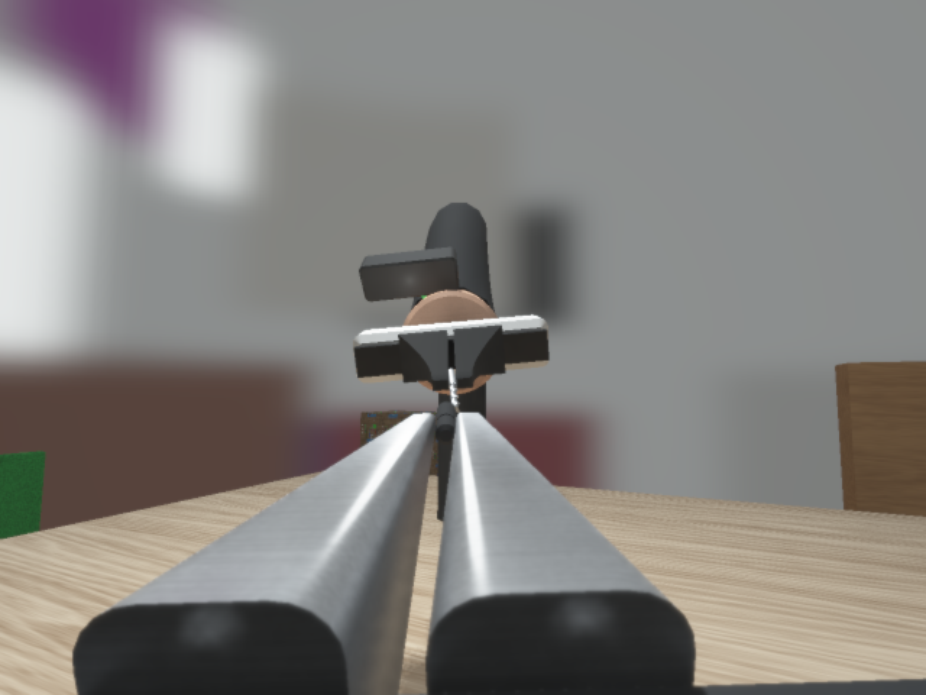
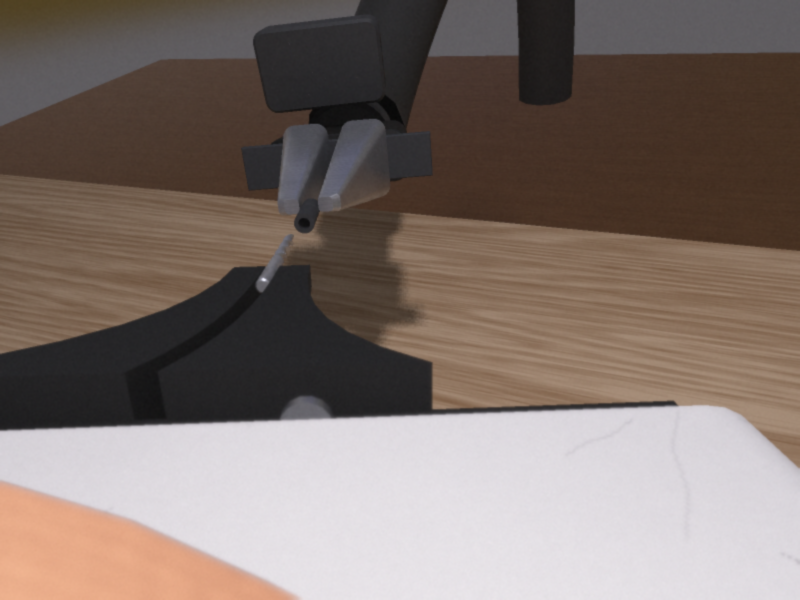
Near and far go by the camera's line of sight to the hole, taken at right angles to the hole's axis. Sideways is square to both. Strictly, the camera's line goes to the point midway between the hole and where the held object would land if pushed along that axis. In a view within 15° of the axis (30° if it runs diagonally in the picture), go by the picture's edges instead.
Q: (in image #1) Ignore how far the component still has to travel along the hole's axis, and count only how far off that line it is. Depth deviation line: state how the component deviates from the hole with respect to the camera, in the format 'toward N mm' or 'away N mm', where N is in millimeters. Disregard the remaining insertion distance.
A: away 2 mm

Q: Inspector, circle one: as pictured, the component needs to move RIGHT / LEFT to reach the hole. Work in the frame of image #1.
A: Left

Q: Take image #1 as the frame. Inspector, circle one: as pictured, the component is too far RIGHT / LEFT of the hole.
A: Right

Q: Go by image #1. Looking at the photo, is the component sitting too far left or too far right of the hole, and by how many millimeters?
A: Too far right, 3 mm

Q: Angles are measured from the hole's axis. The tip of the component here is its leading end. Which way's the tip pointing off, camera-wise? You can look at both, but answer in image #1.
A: Away from the camera.

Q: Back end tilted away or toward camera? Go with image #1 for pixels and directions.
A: toward
